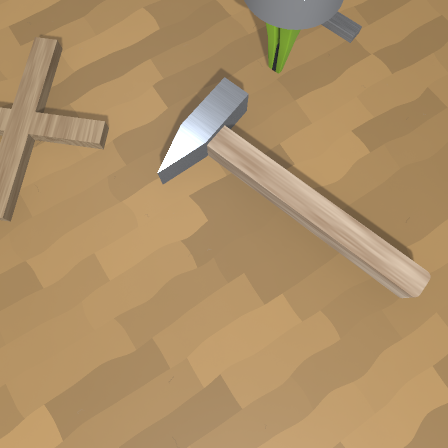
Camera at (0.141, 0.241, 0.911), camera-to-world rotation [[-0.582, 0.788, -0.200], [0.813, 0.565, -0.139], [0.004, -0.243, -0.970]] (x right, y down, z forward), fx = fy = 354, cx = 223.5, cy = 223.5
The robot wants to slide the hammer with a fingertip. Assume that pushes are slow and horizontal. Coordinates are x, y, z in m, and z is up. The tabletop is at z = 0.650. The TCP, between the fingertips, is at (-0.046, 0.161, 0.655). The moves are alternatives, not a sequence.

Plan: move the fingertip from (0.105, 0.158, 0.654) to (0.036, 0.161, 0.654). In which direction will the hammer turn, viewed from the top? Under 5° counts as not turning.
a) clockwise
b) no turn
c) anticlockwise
b

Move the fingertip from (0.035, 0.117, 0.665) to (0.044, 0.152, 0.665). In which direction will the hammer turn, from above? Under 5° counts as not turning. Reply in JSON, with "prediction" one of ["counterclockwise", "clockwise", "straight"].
{"prediction": "counterclockwise"}

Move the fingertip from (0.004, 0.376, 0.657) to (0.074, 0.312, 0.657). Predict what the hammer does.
It slides, and turns clockwise by about 15° (seen from above).
